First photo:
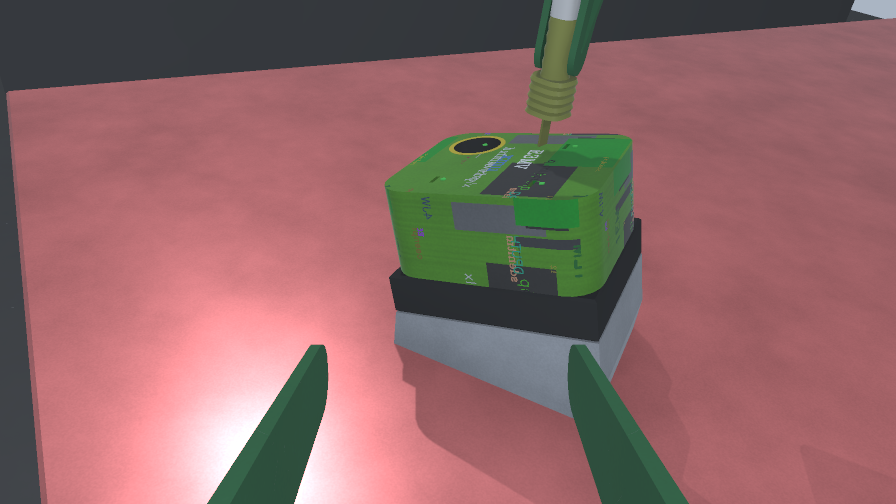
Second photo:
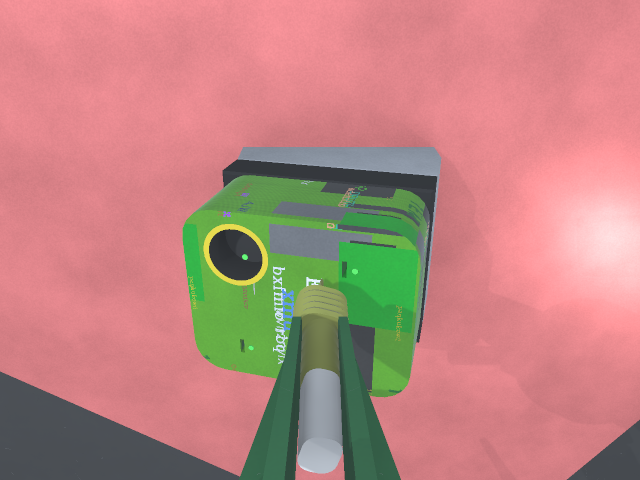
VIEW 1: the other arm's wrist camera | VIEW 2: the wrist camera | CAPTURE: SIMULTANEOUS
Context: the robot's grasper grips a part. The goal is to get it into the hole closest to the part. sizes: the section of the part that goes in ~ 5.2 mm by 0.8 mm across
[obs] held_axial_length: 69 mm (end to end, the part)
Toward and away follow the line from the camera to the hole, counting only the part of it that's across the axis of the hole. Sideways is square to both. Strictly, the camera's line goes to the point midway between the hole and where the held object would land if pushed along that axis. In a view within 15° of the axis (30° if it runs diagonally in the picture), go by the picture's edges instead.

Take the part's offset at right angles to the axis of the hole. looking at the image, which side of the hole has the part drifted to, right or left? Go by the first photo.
left
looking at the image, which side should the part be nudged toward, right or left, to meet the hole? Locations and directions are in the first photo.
right
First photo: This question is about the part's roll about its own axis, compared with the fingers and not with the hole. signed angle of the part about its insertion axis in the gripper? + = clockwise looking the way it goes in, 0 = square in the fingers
+16°
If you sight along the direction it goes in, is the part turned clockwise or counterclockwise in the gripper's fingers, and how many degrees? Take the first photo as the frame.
Clockwise, 16 degrees
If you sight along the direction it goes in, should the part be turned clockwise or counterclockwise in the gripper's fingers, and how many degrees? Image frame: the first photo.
Counterclockwise, 16 degrees
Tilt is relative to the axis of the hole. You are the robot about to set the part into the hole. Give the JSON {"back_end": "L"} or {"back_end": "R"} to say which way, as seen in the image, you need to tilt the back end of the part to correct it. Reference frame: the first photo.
{"back_end": "L"}
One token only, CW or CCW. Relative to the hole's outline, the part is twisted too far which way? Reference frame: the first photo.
CW
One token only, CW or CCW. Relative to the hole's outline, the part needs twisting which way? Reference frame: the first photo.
CCW
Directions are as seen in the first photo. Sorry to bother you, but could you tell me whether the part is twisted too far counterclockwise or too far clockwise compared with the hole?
Clockwise
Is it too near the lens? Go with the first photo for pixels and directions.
Yes
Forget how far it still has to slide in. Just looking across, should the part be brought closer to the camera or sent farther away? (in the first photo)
farther away
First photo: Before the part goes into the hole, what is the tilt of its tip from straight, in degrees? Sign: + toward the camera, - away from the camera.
-5°
